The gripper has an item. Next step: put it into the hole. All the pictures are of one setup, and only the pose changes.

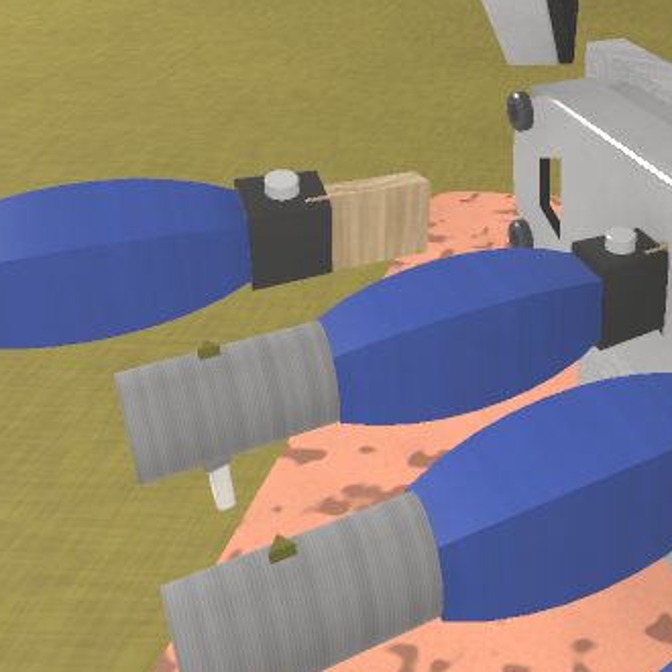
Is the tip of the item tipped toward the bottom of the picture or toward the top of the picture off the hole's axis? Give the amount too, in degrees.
2° down
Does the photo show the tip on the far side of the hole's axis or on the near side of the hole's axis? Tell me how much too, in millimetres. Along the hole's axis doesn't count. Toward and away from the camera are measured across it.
6.1 mm to the near side

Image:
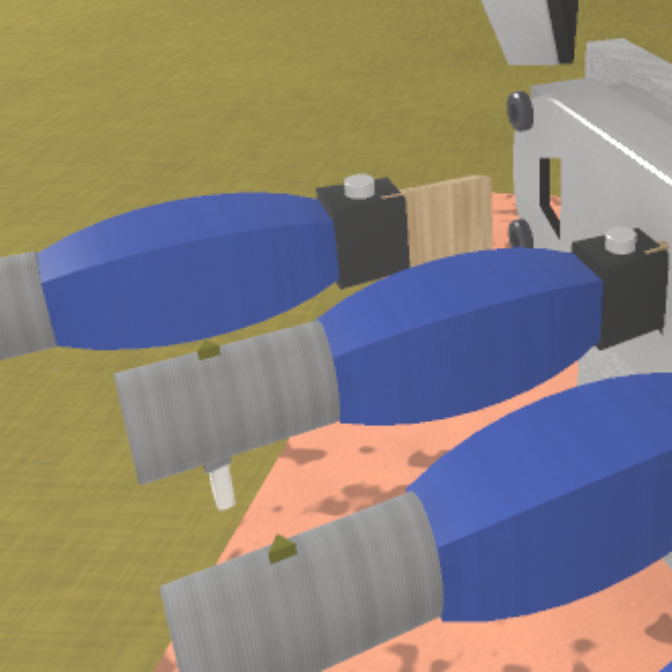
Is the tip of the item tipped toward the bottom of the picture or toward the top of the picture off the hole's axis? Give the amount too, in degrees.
0°
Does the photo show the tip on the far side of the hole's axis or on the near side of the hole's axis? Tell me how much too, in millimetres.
0.0 mm

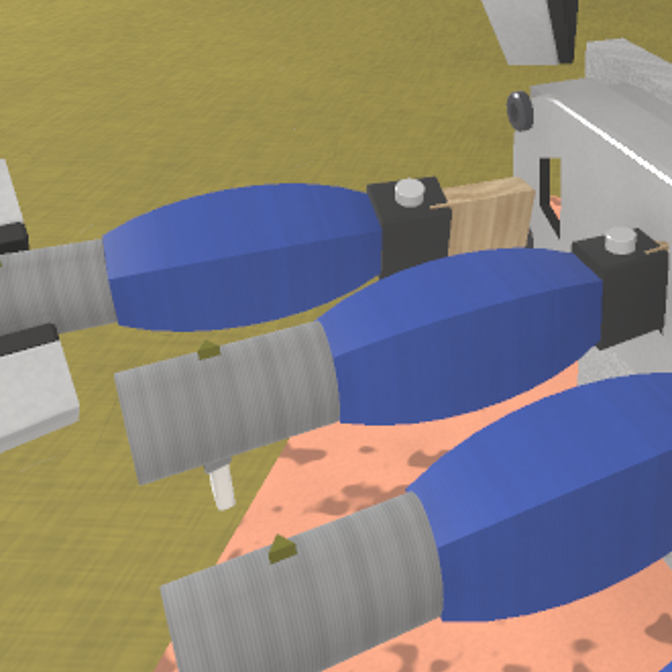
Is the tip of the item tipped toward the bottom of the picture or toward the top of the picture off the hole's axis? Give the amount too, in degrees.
2° down
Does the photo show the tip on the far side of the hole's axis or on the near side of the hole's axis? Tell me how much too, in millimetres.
1.0 mm to the far side

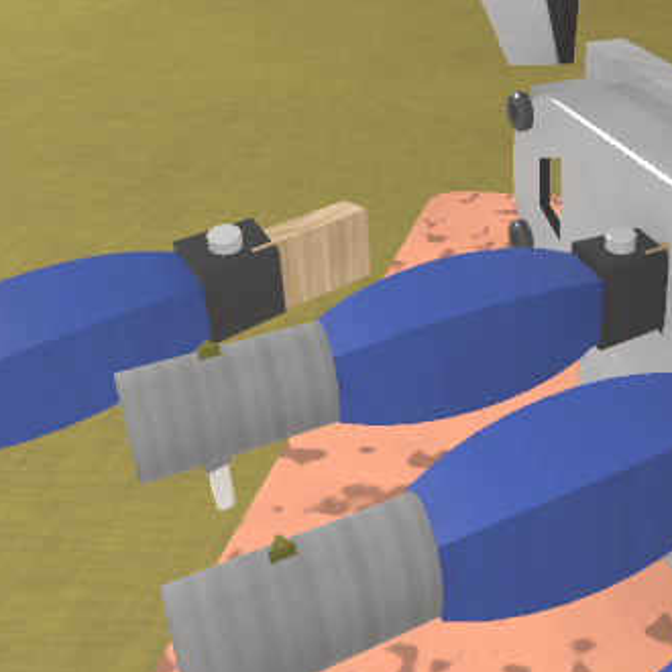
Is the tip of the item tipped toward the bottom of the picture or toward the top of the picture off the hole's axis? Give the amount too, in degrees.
9° up
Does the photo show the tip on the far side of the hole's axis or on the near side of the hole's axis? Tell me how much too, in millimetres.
4.2 mm to the far side

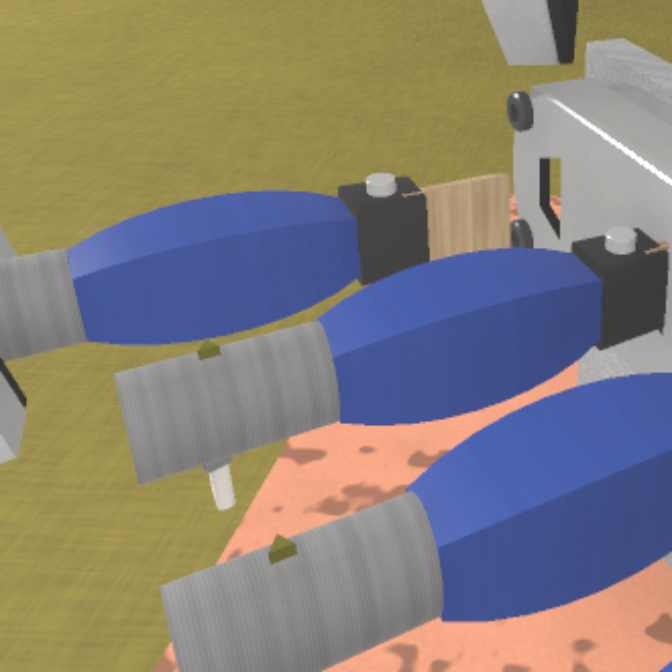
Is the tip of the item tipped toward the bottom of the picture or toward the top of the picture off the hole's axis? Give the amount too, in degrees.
0°
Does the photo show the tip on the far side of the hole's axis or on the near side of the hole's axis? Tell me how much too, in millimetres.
0.3 mm to the far side

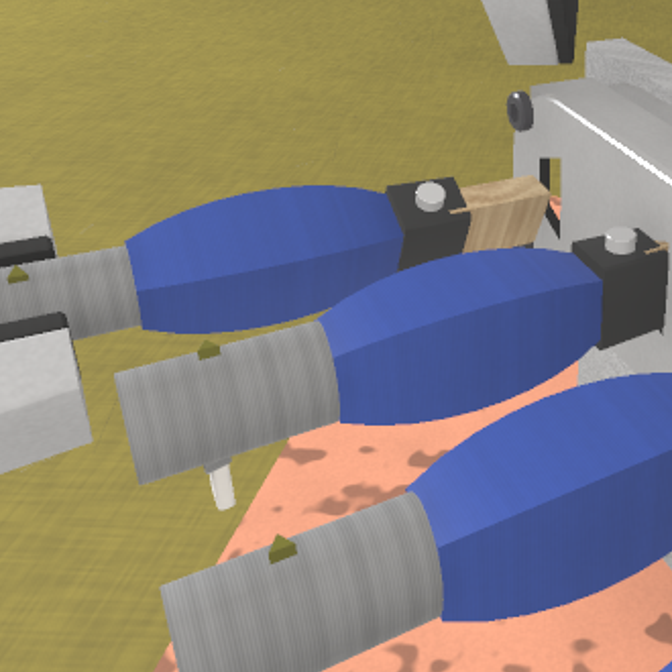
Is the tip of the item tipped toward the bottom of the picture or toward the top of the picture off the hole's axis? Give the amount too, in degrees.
1° down
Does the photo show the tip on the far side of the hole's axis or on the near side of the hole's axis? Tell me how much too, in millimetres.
1.6 mm to the far side

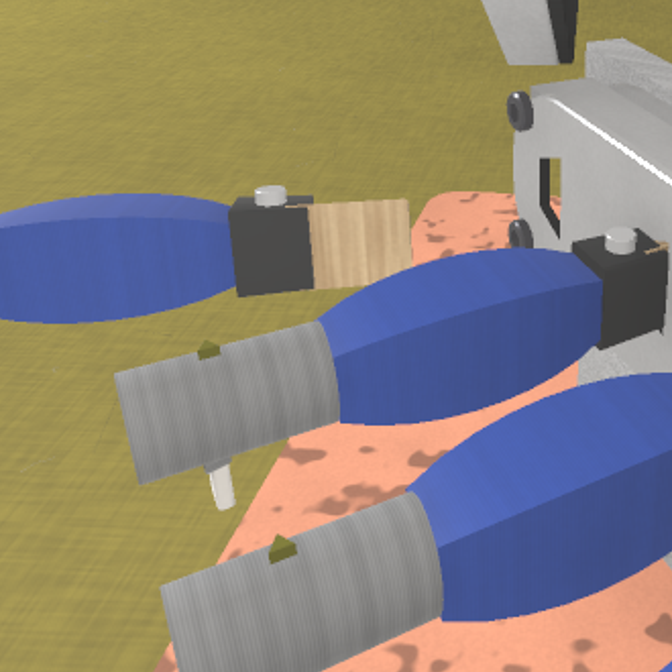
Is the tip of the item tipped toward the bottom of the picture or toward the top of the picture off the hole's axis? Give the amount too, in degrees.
9° down
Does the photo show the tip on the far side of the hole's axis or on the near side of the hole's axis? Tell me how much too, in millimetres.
0.9 mm to the far side

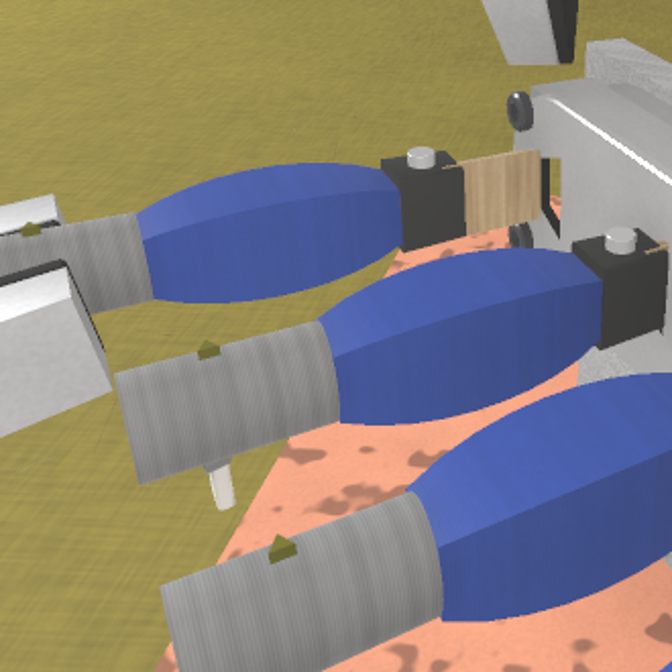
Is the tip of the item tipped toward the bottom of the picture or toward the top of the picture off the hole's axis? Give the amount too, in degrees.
0°
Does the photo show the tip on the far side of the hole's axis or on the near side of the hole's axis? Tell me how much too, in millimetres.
5.5 mm to the far side
